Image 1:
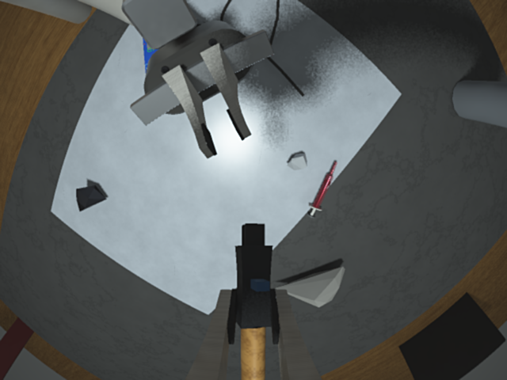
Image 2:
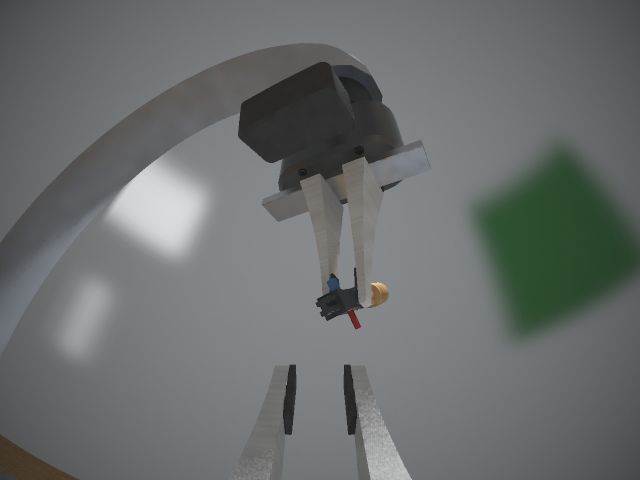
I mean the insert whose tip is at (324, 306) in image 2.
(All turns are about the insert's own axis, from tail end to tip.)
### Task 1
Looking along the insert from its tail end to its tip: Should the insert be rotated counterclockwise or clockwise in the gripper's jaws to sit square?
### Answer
Counterclockwise
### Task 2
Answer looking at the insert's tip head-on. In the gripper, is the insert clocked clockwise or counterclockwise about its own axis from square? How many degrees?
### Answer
14° counterclockwise
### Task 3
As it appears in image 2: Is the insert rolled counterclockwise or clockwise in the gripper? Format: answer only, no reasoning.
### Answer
Counterclockwise
